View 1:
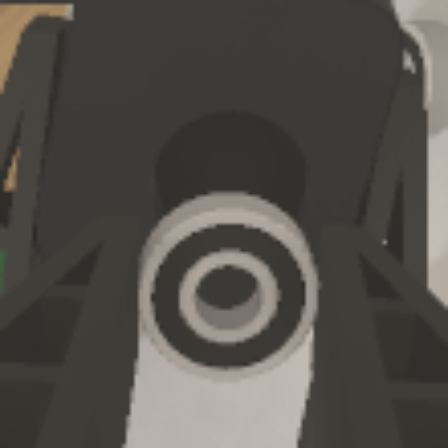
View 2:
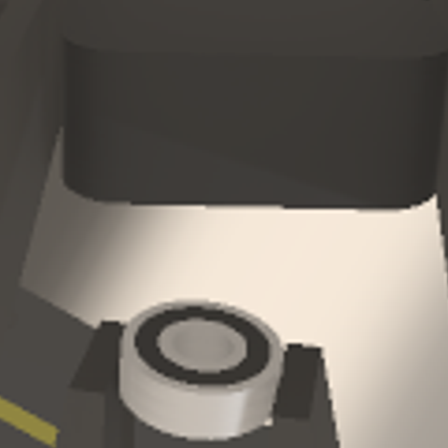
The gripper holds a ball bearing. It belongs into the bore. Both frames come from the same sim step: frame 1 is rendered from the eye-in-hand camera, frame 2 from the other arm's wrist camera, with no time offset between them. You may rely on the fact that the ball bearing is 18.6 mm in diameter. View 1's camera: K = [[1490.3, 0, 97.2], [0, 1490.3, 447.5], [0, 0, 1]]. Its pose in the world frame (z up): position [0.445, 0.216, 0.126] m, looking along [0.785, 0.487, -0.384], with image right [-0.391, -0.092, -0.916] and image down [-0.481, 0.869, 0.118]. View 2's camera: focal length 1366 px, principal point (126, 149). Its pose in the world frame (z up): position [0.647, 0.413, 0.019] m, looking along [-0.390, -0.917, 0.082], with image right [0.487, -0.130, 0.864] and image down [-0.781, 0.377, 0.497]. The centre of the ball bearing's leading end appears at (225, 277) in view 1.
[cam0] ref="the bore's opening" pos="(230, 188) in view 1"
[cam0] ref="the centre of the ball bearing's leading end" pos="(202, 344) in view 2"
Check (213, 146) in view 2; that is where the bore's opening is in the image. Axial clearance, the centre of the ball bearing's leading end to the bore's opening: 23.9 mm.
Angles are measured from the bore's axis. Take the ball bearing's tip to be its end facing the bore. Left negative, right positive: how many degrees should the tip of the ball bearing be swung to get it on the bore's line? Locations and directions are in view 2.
-3.2°
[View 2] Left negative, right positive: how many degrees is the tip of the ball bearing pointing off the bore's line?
3.2°
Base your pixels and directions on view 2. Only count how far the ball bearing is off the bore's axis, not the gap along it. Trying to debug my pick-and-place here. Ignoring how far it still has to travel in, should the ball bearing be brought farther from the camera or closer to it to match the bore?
Farther
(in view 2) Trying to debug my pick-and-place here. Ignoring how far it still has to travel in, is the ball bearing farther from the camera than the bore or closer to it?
Closer
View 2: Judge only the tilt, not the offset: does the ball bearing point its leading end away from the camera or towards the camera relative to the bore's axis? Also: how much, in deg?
Towards, 4.0°
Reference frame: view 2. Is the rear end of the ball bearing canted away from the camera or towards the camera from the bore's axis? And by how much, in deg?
Away, 4.0°
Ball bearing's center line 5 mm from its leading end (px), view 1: (227, 293)
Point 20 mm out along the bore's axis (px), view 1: (226, 249)
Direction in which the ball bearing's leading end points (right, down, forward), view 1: [0.03, -0.43, 0.90]
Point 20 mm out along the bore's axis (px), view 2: (206, 307)
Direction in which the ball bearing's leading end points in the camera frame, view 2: [0.06, -0.89, -0.45]
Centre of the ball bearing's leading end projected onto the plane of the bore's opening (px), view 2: (210, 152)
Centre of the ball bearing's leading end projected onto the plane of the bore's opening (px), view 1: (229, 202)
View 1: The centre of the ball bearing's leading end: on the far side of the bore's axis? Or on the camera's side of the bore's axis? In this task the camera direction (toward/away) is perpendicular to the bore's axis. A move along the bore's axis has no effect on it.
Far side
